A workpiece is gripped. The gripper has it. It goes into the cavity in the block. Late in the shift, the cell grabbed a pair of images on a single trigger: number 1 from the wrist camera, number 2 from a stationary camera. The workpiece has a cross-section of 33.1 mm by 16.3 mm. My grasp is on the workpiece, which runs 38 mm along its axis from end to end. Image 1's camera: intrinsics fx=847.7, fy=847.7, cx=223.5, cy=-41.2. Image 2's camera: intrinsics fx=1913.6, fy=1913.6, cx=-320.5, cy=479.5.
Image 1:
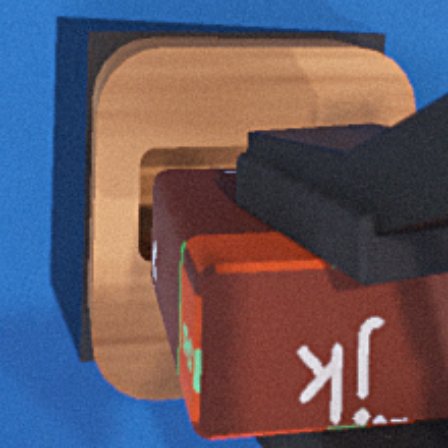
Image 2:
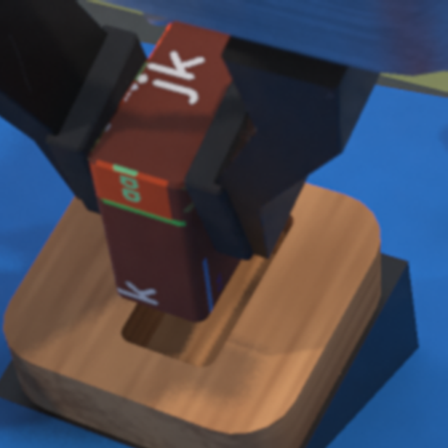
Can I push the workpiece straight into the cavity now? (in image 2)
Yes. It's lined up and straight, so guide it straight in.
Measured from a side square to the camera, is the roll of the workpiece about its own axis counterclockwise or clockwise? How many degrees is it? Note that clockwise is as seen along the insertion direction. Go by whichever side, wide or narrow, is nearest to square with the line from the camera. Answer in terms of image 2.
clockwise, 32°
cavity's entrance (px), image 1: (249, 201)
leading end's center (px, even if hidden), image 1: (269, 224)
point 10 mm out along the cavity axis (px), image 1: (264, 221)
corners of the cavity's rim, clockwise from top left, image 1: (140, 147), (355, 143), (353, 253), (137, 263)
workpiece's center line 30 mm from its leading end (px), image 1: (338, 312)
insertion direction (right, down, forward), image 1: [-0.19, 0.00, 0.98]
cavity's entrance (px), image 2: (207, 276)
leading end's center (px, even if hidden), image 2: (203, 234)
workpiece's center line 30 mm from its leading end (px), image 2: (188, 122)
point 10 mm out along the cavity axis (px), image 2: (202, 243)
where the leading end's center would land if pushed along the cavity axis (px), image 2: (209, 277)
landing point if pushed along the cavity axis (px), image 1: (249, 199)
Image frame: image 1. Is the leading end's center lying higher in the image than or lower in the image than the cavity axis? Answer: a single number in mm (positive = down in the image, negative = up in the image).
0
